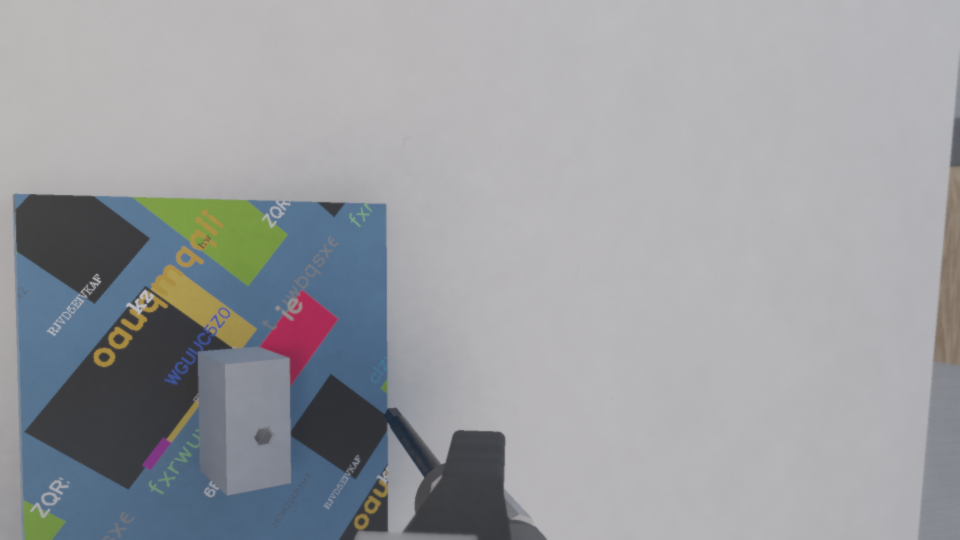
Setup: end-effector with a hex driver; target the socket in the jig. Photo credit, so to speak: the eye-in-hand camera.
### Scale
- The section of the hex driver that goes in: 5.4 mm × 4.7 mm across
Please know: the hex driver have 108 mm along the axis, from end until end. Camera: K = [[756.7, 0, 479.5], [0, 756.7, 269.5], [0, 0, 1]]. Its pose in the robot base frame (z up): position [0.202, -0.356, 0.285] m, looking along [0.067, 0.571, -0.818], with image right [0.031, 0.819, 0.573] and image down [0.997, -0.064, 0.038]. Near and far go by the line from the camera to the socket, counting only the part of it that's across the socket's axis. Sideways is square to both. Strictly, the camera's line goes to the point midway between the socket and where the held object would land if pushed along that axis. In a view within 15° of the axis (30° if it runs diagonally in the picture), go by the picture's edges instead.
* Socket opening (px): x=264, y=437
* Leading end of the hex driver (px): x=391, y=414
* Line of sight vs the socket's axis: 24°
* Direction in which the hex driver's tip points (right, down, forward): [-0.31, -0.09, 0.95]
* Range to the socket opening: 26.4 cm
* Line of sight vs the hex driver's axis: 20°
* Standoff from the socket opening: 35.1 mm
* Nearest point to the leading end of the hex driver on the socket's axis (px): x=305, y=463
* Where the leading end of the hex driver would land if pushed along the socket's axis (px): x=343, y=395
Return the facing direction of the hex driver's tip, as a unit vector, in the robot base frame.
[-0.04, 0.29, -0.96]
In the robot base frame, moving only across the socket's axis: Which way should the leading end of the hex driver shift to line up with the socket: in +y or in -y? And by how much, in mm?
-y, 28.9 mm
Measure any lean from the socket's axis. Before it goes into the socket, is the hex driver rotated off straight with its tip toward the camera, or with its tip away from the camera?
It's rotated with its tip away from the camera.
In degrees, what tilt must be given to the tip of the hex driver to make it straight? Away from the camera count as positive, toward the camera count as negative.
-13°
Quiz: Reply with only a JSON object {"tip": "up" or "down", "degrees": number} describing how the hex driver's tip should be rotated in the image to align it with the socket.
{"tip": "down", "degrees": 11}
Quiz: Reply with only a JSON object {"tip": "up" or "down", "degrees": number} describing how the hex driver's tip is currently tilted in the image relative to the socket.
{"tip": "up", "degrees": 11}
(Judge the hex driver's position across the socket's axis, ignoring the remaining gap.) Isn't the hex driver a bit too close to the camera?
No
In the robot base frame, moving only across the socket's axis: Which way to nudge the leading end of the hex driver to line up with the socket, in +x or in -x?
+x
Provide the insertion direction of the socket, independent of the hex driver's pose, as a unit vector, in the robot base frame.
[0.00, 0.00, -1.00]
